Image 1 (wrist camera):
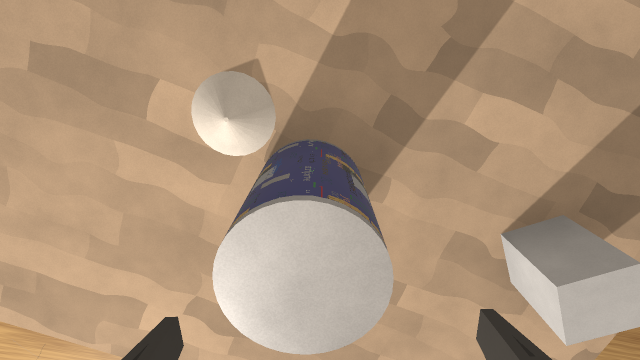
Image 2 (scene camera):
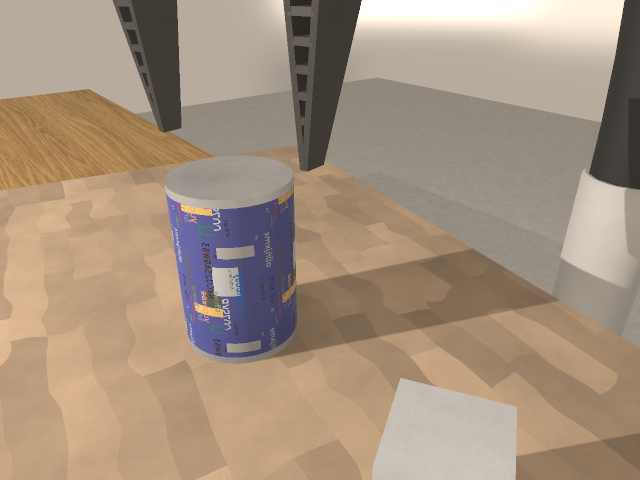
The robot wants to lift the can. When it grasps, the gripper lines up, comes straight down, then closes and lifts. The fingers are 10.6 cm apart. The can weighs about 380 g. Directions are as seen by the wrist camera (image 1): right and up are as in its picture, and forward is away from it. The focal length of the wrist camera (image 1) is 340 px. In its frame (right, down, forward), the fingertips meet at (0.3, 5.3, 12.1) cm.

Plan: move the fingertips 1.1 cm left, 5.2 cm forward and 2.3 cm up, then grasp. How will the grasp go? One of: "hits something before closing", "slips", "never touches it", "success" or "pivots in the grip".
success

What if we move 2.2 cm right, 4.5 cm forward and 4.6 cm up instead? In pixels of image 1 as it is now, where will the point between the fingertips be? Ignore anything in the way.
(371, 194)

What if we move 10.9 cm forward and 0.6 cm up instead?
(324, 249)

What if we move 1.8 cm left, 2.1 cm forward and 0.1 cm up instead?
(285, 303)

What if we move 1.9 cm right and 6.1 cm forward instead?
(361, 278)

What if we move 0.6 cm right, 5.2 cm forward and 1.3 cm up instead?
(338, 258)

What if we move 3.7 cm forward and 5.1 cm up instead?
(326, 184)

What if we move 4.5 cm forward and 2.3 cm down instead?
(326, 335)
